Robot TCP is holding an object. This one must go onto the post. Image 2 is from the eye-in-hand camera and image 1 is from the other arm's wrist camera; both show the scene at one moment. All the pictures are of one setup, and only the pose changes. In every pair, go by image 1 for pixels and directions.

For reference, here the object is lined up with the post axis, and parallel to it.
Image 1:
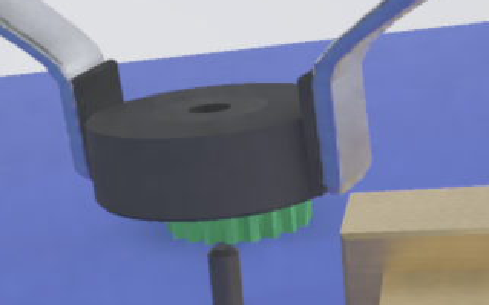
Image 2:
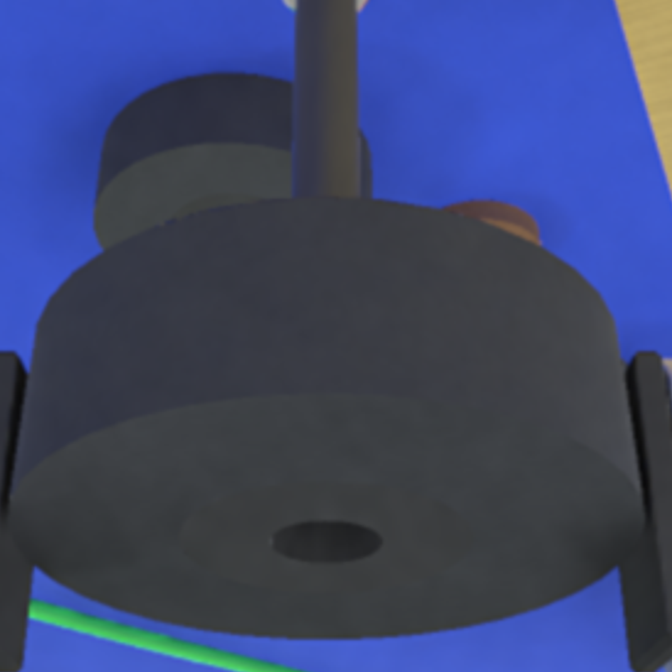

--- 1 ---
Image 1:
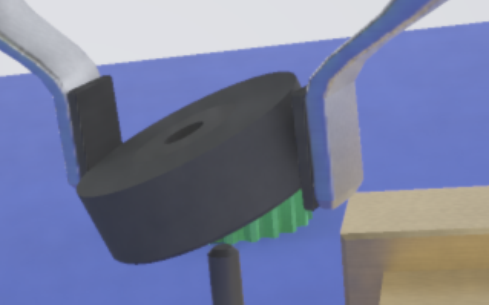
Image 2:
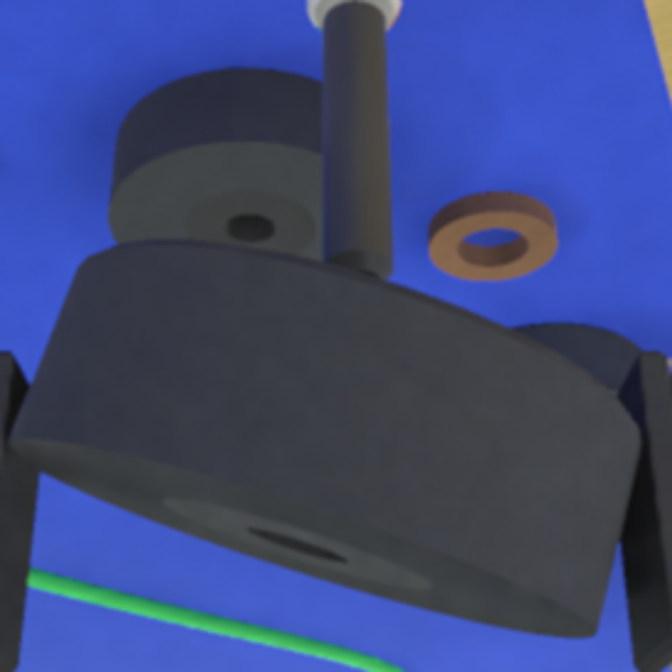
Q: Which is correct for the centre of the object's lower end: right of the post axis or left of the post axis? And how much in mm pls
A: right, 0.4 mm
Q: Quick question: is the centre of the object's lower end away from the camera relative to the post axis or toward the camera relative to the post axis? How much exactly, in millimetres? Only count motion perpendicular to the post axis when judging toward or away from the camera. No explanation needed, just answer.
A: away, 1.3 mm
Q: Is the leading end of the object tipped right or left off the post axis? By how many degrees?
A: right, 21°
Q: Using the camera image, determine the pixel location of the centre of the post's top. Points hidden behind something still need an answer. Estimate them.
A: (222, 246)
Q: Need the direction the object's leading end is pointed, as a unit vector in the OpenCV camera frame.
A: [0.48, 0.84, 0.24]
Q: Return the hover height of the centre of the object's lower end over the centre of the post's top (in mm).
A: 7.5 mm

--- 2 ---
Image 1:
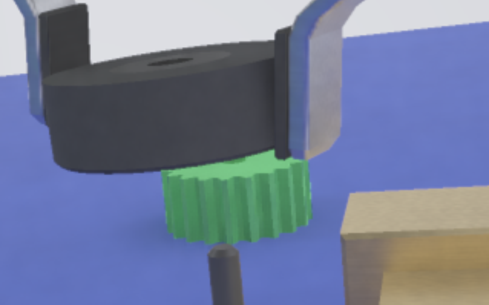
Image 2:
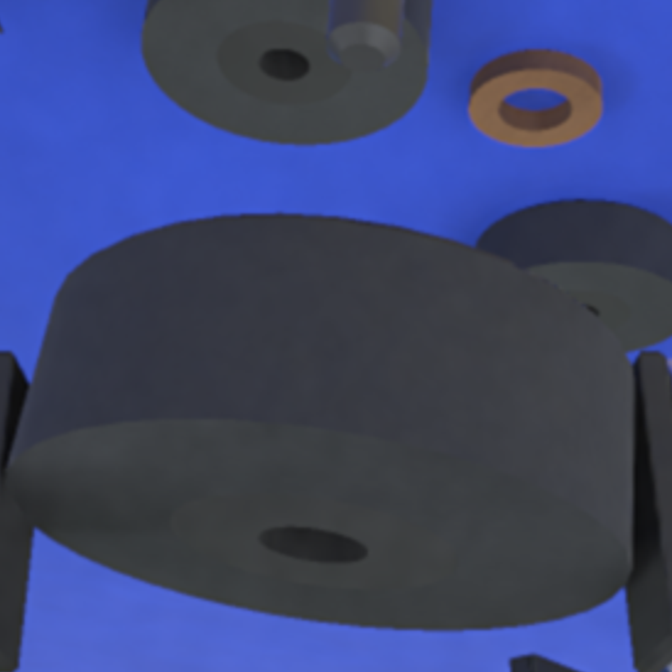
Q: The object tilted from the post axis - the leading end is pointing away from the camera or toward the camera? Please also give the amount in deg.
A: toward, 3°
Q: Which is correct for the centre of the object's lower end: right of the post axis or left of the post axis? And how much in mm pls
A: left, 5.1 mm
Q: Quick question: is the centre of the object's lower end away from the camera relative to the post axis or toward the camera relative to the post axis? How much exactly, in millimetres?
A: toward, 7.7 mm
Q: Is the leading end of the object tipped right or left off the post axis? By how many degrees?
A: right, 1°
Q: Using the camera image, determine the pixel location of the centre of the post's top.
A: (222, 246)
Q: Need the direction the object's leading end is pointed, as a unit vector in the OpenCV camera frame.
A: [0.15, 0.96, 0.24]
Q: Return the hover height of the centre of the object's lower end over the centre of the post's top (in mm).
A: 19.9 mm

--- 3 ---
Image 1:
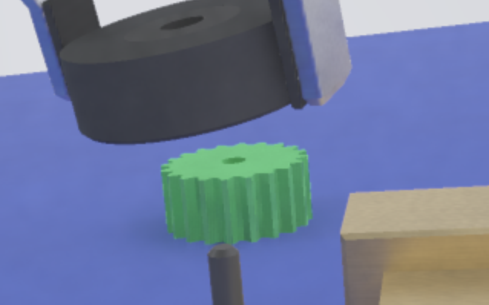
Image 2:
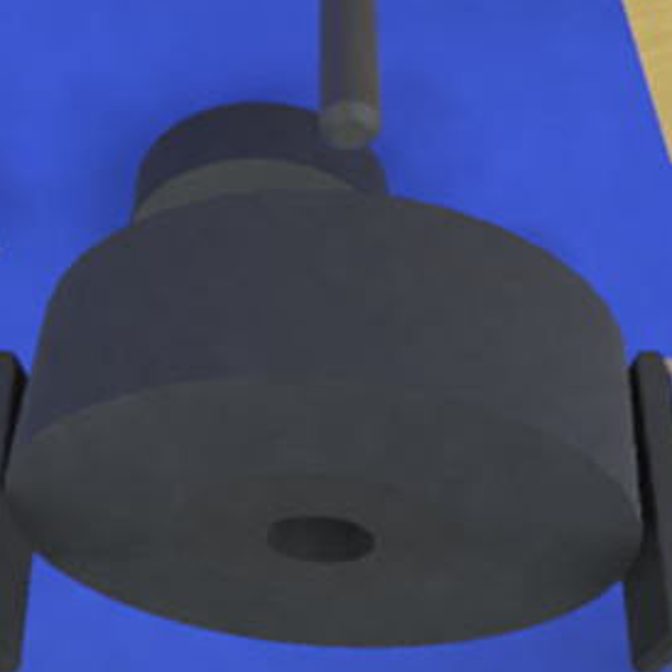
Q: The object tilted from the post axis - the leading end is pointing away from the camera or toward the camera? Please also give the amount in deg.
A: away, 3°
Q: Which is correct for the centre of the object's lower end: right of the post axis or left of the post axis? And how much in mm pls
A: left, 1.3 mm
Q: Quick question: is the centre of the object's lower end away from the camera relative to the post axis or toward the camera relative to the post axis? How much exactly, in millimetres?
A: away, 0.9 mm
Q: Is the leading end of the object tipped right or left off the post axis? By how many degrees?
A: right, 7°
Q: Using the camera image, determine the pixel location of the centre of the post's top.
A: (222, 246)
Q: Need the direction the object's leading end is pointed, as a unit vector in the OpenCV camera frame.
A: [0.25, 0.91, 0.33]
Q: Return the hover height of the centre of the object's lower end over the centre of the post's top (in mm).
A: 24.8 mm

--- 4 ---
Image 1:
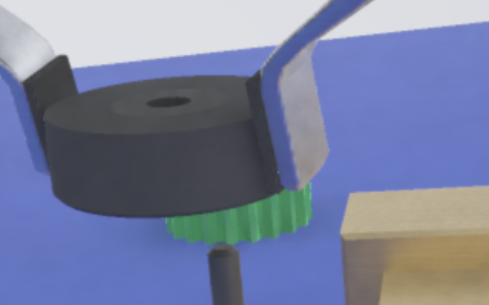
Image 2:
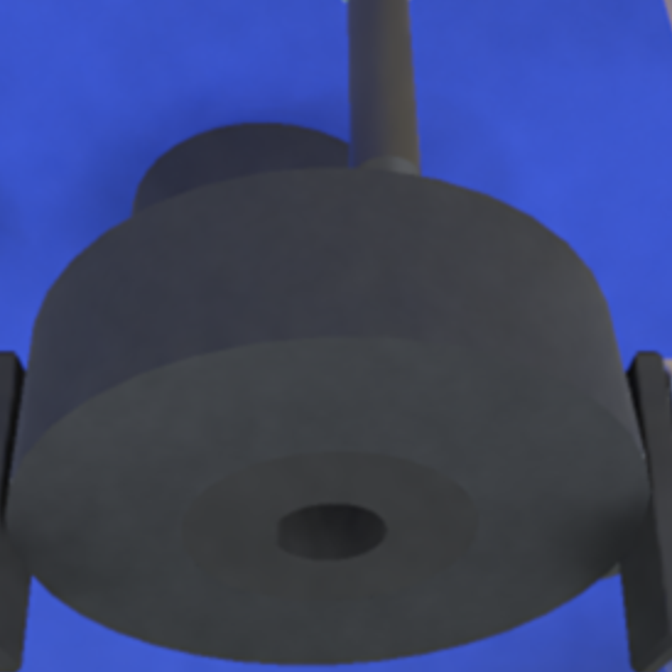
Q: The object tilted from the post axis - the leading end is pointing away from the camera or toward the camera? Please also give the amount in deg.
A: away, 2°
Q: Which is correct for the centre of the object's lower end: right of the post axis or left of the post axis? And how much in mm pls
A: left, 6.8 mm
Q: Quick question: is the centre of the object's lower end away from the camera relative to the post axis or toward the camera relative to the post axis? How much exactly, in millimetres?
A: toward, 1.4 mm
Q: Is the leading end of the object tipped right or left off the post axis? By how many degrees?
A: left, 2°
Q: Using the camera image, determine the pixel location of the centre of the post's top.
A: (222, 246)
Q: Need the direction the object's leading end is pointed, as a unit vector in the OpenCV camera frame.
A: [0.10, 0.94, 0.32]
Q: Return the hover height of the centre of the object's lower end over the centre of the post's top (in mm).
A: 12.6 mm
